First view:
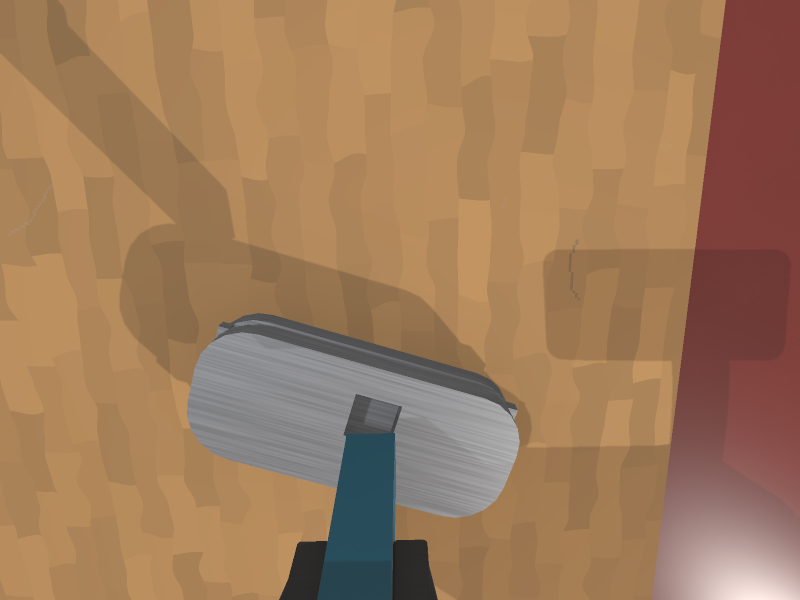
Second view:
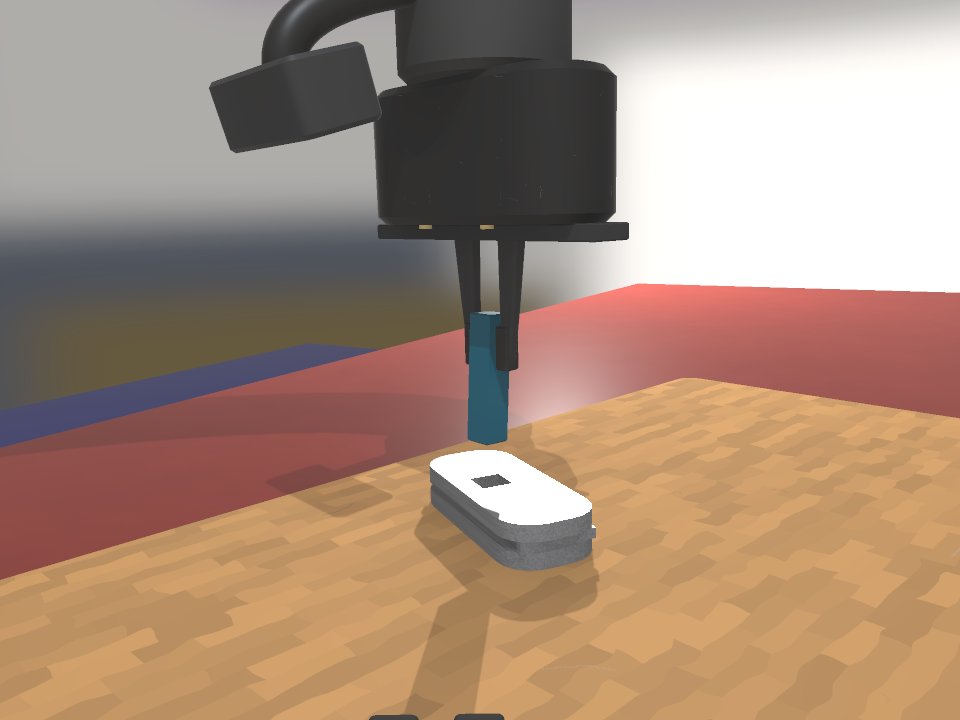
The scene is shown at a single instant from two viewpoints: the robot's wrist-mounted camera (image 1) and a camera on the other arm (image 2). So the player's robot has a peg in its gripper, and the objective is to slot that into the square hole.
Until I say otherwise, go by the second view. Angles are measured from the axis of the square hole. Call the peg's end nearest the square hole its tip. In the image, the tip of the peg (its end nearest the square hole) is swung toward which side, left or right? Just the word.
left

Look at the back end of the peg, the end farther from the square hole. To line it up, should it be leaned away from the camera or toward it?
Toward it

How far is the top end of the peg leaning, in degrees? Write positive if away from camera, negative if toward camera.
+2°

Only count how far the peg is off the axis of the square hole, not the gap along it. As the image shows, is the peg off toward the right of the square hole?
No

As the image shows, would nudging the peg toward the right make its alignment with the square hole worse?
No
